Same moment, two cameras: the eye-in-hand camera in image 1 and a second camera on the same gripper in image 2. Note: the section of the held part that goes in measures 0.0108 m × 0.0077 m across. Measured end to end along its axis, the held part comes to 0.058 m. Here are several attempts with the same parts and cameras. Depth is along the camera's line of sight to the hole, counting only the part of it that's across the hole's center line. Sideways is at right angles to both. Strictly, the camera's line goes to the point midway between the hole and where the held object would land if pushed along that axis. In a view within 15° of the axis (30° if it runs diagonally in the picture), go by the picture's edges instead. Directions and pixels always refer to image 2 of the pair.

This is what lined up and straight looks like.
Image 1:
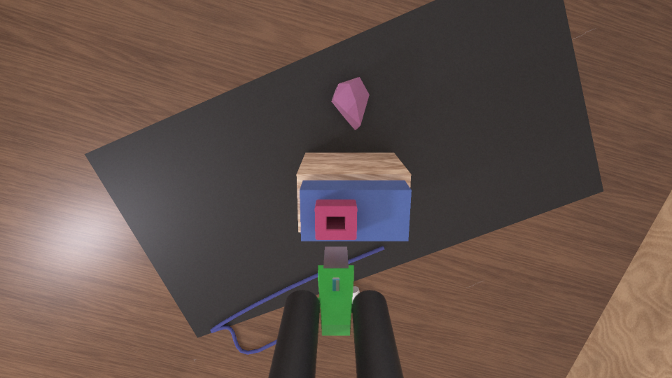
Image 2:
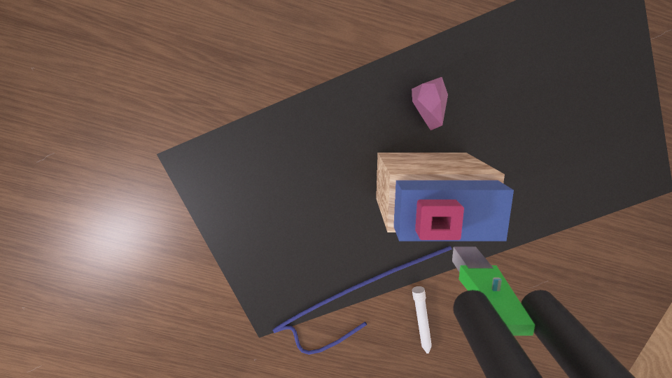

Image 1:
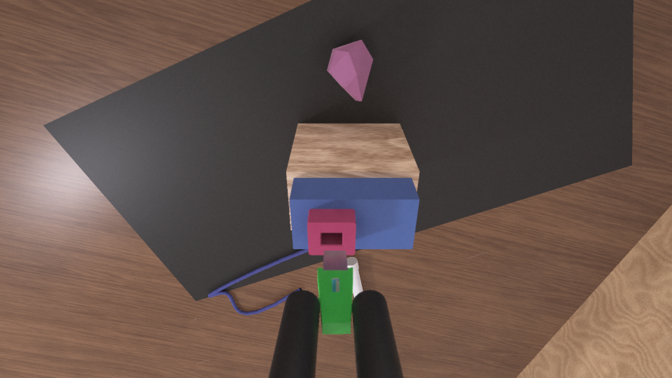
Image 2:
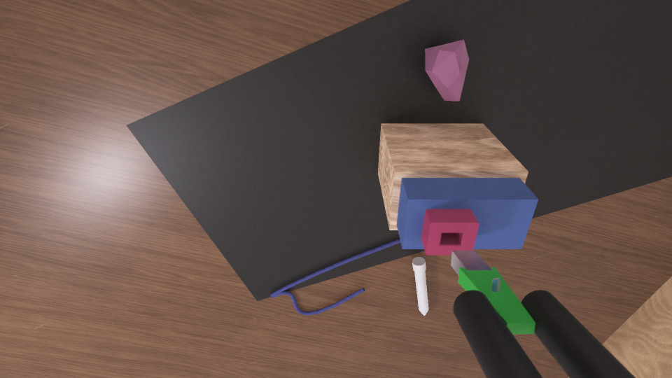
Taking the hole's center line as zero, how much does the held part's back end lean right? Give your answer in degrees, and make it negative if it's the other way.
8

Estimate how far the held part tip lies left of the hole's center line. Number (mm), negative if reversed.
-1.1
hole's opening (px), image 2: (451, 239)

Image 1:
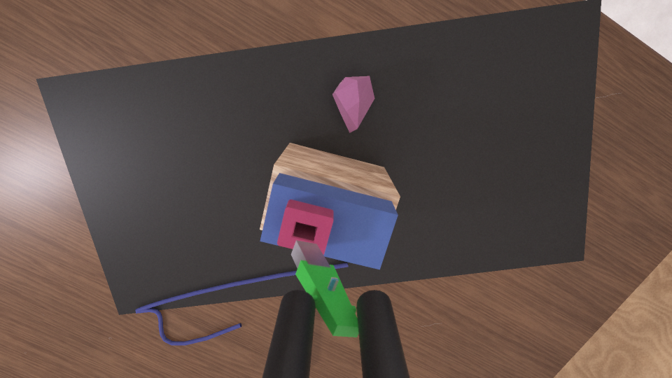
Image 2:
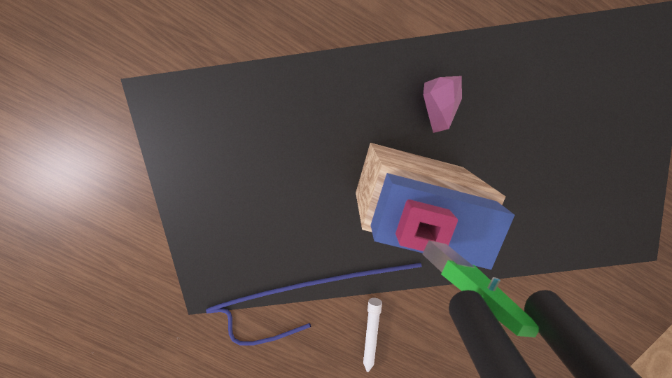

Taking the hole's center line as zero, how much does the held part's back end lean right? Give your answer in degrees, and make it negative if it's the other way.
14

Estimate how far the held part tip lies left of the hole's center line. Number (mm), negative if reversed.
1.8
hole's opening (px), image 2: (428, 232)
